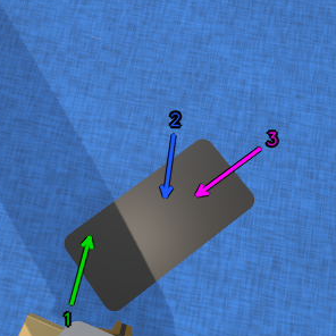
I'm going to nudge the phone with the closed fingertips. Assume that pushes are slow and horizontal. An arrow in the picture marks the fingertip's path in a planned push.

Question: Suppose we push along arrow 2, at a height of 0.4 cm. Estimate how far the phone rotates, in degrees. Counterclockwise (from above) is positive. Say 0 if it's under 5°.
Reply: -14
